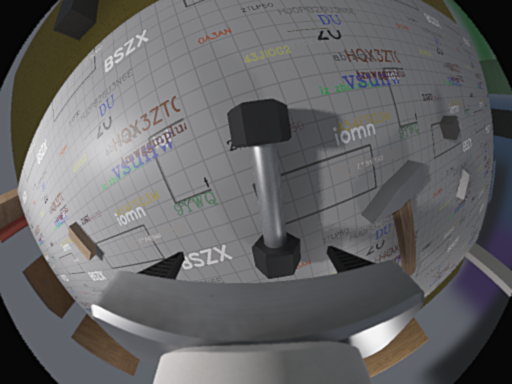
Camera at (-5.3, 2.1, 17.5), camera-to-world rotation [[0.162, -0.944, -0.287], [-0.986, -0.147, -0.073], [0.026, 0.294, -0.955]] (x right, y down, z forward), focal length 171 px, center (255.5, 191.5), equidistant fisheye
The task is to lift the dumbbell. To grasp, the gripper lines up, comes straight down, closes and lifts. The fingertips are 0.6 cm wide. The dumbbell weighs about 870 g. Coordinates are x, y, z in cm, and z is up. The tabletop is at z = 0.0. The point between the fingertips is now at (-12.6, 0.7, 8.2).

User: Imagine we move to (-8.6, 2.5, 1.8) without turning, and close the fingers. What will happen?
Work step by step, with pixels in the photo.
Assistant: Open fingertips: (190, 177) and (296, 172)
Their height above the table: 1.8 cm
Way in: clear.
The fingers overlap it by 1.7 cm from their tips.
Width at the pads: 2.6 cm
Once gripped, the pads press on it about 15° from head-on.
Weight: about 870 g
Center of mass: (270, 197), 2.2 cm horizontally from the middle of where it's gripped
That's more twist than the pads can resist.
Answer: It swings in the fingers, since they grip too far from its center of mass.
